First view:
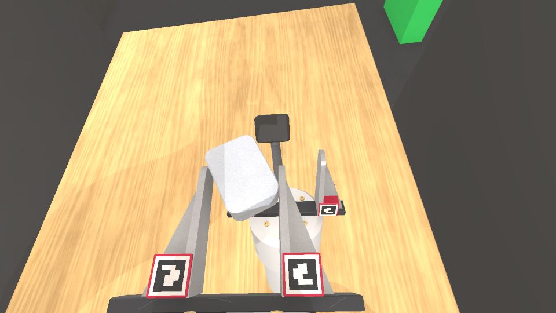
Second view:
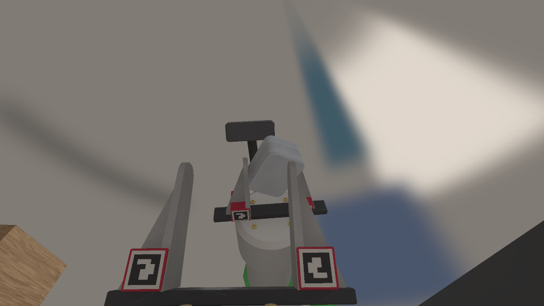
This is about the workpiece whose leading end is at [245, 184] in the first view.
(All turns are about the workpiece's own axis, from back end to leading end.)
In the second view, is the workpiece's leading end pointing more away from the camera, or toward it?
Toward

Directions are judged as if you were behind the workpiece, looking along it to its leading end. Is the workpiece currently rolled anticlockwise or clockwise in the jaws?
Anticlockwise
